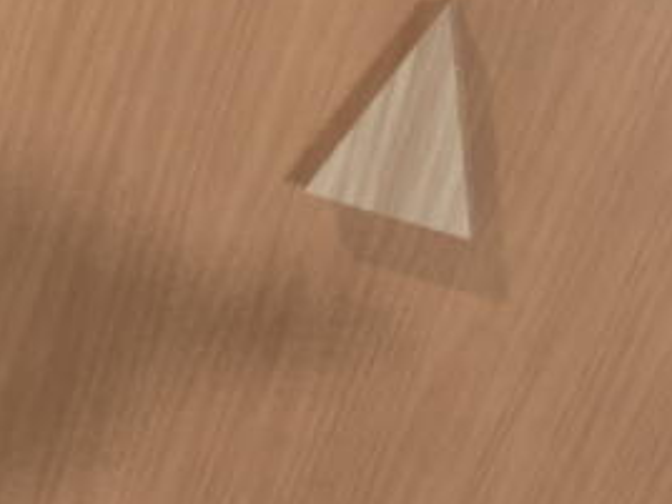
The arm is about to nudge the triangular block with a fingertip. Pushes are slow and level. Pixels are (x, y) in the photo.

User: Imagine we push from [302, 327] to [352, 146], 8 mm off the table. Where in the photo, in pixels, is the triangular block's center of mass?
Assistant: [411, 138]

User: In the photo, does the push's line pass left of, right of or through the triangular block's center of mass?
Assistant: Left of it

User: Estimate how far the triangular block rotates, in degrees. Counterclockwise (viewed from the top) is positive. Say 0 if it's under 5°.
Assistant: -33
